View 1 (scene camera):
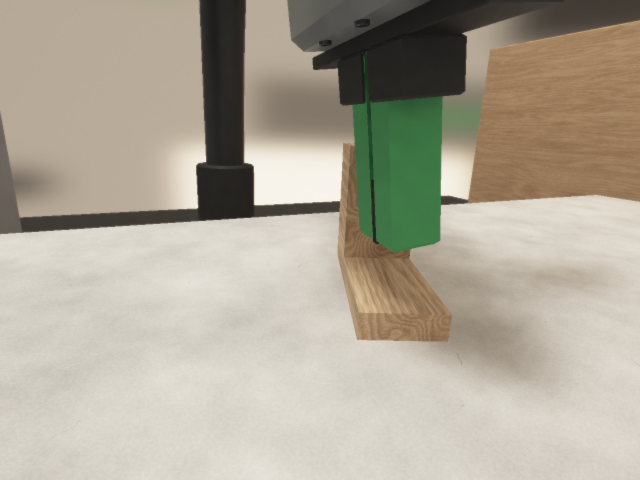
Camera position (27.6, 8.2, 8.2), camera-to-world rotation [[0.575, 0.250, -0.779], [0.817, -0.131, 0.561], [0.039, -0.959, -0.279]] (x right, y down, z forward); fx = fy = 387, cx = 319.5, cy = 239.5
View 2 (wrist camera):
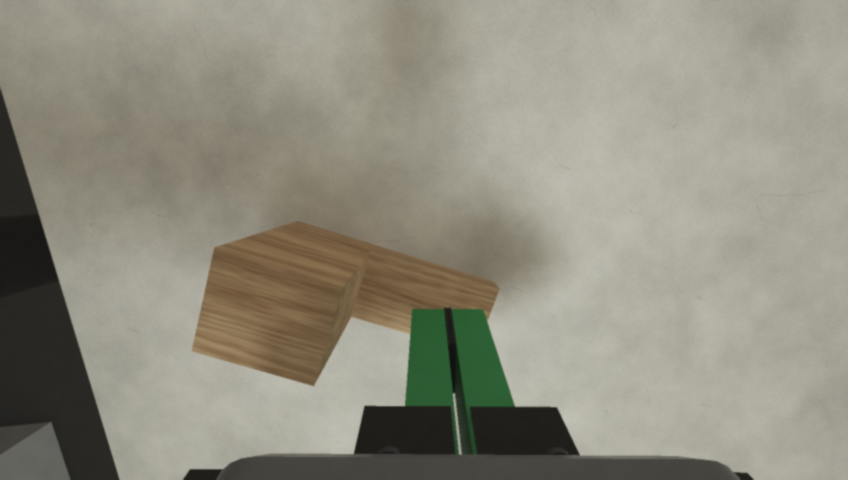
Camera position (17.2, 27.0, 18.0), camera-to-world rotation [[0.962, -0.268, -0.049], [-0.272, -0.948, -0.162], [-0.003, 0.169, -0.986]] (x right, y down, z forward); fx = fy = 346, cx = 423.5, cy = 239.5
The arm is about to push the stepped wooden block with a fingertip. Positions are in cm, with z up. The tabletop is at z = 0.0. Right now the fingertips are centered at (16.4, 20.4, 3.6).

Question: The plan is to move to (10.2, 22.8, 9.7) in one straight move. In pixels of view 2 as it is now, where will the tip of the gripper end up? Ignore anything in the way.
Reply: (215, 407)

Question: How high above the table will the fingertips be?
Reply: 9.7 cm

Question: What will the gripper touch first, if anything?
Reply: The stepped wooden block

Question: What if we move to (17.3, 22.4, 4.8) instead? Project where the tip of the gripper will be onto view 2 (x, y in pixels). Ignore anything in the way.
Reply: (459, 291)

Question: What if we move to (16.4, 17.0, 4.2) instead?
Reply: (468, 406)

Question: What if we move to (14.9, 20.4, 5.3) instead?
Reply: (413, 356)

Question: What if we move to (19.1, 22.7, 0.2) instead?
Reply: (481, 250)
